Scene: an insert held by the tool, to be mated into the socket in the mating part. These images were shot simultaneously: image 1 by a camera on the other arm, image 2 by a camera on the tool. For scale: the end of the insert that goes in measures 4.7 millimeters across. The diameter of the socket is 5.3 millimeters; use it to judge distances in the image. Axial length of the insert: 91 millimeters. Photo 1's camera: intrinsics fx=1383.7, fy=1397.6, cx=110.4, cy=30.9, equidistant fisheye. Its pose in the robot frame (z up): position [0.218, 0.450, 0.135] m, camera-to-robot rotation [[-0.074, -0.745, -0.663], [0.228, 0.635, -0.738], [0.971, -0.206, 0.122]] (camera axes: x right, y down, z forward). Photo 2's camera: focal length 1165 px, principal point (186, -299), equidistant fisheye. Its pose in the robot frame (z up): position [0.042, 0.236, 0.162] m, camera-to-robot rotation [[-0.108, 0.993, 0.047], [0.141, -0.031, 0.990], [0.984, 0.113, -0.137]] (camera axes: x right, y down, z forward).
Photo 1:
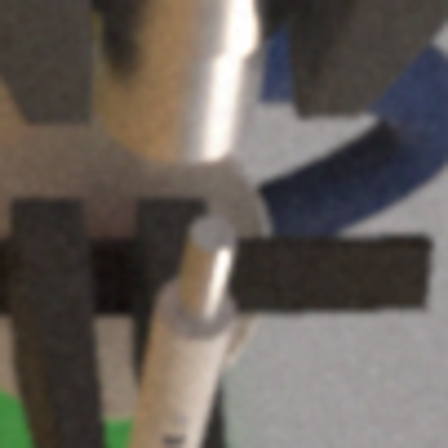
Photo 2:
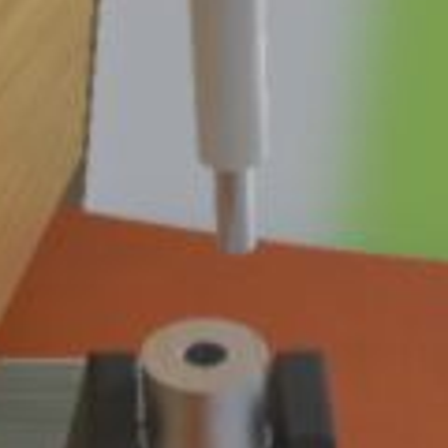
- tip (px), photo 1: (213, 234)
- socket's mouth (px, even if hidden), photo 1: (176, 102)
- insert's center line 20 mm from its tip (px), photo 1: (187, 345)
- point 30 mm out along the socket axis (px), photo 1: (153, 289)
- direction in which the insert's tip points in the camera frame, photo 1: [0.09, -0.72, -0.69]
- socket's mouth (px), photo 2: (204, 353)
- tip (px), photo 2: (236, 244)
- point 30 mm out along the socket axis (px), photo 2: (202, 140)
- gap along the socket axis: 12.0 mm
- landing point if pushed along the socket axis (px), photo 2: (235, 322)
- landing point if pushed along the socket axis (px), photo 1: (227, 153)
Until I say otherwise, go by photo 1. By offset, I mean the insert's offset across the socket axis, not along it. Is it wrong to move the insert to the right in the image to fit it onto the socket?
Yes
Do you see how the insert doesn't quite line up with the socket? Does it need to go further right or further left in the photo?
It needs to go further left.
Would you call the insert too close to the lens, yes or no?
Yes
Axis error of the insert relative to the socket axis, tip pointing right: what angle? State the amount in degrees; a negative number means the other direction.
2
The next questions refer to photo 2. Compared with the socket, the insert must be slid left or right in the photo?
Left
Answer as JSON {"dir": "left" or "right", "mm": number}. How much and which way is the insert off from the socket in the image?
{"dir": "right", "mm": 3.8}
